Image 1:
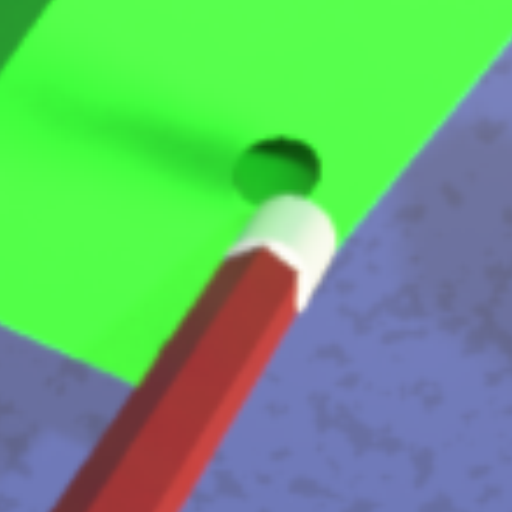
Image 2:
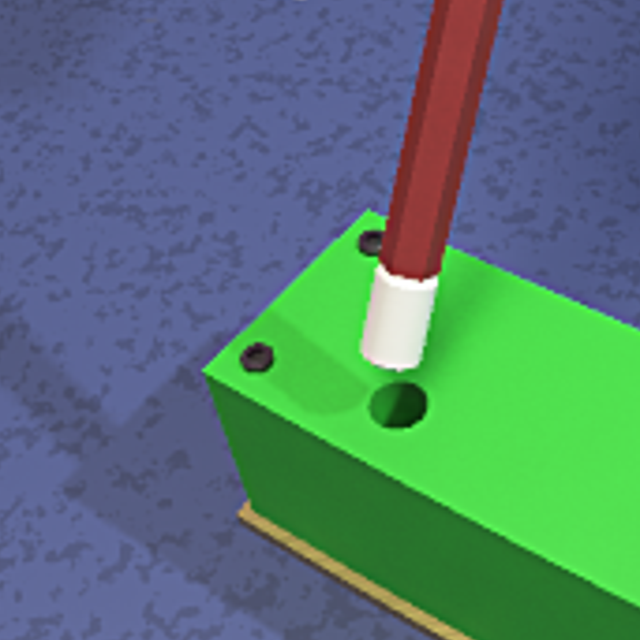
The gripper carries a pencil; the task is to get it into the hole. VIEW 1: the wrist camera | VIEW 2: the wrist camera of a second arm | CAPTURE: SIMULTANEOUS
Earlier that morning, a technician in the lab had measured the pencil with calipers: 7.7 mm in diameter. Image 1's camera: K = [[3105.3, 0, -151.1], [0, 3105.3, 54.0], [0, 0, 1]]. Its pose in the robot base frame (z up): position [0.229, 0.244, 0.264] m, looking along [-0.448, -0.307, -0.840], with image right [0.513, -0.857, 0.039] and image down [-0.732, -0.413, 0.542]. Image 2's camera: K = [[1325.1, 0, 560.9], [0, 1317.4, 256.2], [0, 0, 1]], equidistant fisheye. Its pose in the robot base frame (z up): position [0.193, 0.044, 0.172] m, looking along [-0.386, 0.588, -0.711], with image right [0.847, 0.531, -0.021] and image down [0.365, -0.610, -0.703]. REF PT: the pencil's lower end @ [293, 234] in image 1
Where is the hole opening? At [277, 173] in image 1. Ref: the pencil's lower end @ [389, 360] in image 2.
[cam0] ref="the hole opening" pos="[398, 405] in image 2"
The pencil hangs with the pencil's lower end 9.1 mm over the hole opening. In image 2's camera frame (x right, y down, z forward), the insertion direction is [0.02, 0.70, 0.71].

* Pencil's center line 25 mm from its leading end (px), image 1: [226, 338]
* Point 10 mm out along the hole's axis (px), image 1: [295, 238]
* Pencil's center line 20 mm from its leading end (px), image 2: [420, 215]
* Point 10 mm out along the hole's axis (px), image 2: [389, 355]
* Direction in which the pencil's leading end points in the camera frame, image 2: [-0.24, 0.90, 0.38]
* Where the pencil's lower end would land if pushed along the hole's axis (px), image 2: [397, 405]
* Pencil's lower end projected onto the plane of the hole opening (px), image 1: [277, 174]
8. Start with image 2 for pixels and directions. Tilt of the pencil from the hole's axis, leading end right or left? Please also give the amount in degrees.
19° left
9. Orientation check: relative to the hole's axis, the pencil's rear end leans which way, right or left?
Right
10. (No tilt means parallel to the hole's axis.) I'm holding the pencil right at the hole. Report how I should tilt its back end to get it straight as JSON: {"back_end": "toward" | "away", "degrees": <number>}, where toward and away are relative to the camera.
{"back_end": "toward", "degrees": 19}
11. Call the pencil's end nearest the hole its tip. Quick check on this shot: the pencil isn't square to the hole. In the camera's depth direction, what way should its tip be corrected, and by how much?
Away from the camera, 19°
